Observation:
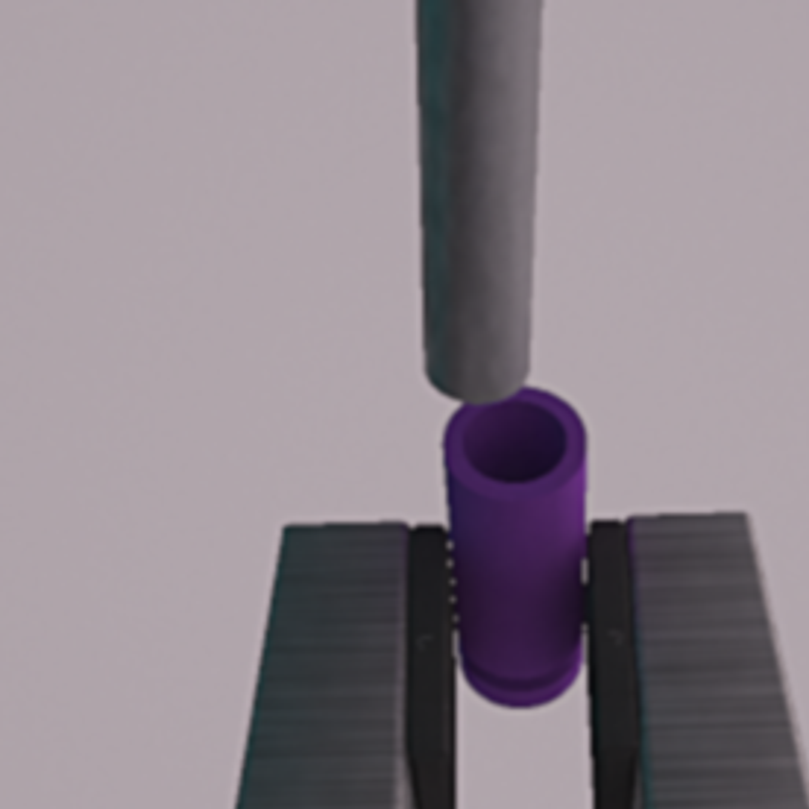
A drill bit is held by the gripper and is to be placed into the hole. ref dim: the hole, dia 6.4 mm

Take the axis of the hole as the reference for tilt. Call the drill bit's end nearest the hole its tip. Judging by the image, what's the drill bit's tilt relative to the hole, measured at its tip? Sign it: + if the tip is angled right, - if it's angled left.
-2°
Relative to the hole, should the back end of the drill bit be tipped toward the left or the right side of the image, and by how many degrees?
Toward the left side, 2 degrees
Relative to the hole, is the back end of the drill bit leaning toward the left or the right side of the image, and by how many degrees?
Toward the right side, 2 degrees
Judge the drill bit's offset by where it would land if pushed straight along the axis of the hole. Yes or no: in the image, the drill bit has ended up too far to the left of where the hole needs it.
Yes
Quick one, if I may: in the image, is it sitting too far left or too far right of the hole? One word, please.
left
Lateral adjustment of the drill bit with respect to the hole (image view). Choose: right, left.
Right
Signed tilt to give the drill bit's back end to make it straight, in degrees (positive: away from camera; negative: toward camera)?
-5°
